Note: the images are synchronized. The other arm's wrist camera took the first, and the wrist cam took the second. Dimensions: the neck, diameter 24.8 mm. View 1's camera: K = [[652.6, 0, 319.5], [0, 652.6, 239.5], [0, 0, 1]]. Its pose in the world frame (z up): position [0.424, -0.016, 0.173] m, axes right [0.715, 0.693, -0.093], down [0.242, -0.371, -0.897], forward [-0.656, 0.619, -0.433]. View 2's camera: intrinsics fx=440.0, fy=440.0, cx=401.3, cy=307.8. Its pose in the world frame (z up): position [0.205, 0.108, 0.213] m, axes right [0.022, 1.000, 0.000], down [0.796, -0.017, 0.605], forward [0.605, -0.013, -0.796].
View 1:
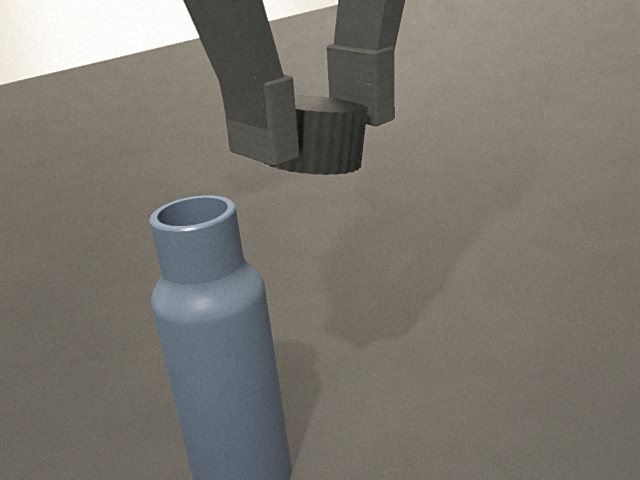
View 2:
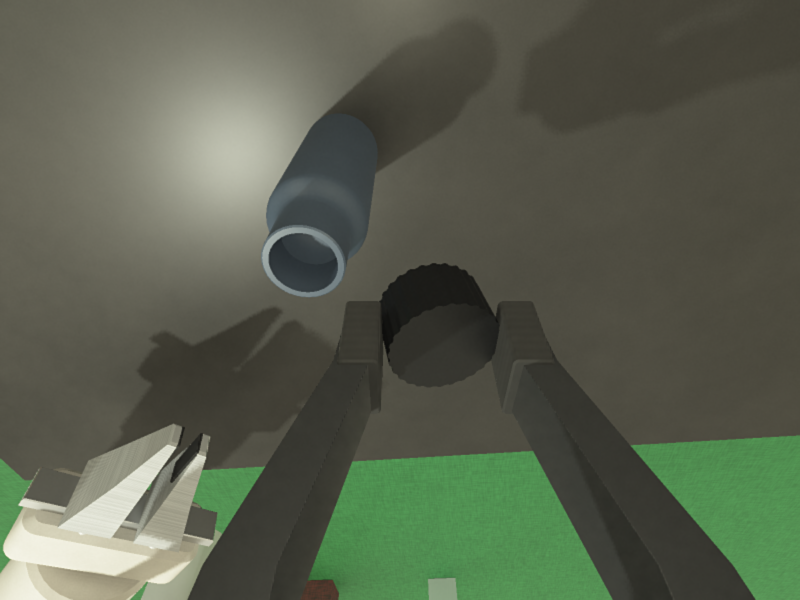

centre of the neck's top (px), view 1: (192, 211)
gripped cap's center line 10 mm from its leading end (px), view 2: (437, 329)

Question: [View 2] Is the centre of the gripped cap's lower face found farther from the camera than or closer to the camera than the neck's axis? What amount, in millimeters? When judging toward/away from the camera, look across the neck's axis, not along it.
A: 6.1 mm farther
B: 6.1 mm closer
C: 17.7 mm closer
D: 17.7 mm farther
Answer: A

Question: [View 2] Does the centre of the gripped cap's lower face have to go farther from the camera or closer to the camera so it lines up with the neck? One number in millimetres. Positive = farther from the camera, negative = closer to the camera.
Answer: -6.1
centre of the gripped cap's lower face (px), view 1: (310, 161)
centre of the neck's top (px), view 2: (303, 264)

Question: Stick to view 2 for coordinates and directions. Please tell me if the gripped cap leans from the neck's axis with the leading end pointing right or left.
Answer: left
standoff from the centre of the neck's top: 5.7 mm
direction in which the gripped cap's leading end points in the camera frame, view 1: [-0.09, 0.94, 0.34]
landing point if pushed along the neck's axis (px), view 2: (428, 295)

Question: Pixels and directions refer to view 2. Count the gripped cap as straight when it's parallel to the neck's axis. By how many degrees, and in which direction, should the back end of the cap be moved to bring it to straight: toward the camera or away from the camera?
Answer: 2°, toward the camera

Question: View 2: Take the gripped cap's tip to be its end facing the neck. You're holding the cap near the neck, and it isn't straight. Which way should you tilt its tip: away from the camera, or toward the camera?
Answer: away
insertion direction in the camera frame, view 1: [0.09, 0.90, 0.43]
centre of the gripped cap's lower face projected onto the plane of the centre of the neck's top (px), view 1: (312, 178)
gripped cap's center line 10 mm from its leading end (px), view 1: (312, 129)
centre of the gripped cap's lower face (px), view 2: (429, 306)
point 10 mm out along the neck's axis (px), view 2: (296, 283)
